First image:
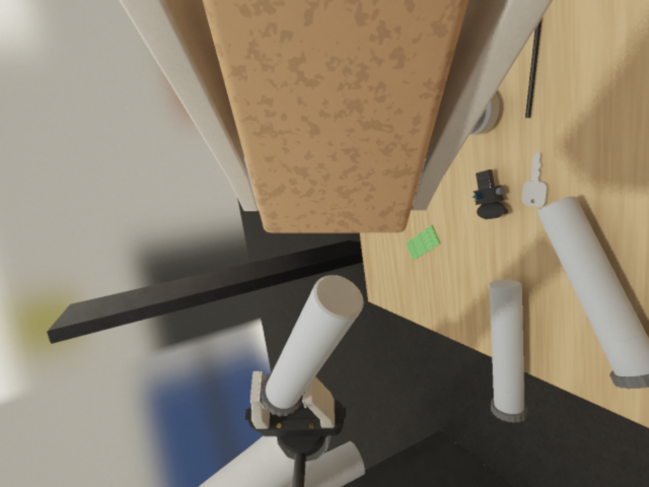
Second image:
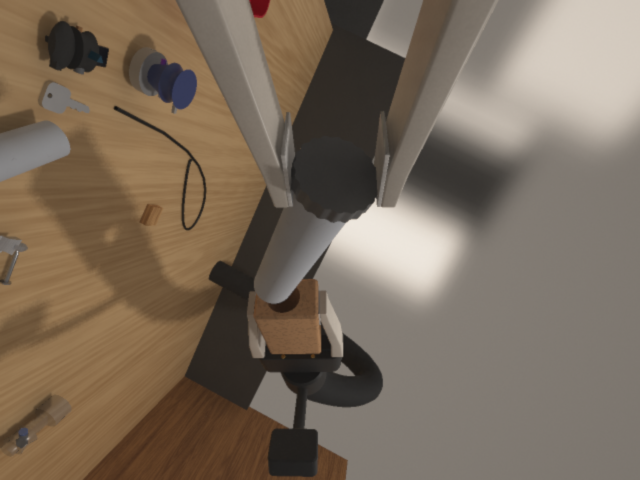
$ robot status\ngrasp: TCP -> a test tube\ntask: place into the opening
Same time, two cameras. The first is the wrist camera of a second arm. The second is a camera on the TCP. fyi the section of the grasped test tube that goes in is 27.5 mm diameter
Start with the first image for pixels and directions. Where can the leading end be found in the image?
[339, 295]

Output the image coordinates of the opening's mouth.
[341, 198]

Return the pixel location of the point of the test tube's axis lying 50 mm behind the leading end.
[312, 340]

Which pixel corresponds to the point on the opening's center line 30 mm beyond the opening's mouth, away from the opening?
[340, 240]

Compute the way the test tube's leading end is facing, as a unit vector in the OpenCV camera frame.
[0.30, -0.64, -0.70]

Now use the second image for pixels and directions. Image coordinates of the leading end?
[273, 285]

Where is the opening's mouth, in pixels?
[283, 297]

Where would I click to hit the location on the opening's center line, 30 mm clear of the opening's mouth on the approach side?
[278, 280]

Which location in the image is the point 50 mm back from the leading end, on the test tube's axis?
[288, 259]

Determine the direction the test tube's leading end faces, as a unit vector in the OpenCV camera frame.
[-0.29, 0.39, 0.87]

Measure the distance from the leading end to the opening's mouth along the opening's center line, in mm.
55.0 mm

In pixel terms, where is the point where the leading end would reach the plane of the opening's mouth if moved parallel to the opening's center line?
[282, 315]

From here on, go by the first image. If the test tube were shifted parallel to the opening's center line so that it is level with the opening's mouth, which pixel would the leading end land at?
[341, 230]

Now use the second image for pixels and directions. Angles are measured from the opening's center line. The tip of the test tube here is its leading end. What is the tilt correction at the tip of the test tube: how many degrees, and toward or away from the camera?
15° toward the camera

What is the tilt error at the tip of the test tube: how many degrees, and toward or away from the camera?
15° away from the camera

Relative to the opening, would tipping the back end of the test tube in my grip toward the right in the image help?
No

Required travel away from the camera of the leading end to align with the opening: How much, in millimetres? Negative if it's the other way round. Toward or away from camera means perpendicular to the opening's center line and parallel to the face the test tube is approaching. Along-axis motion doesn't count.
+16.4
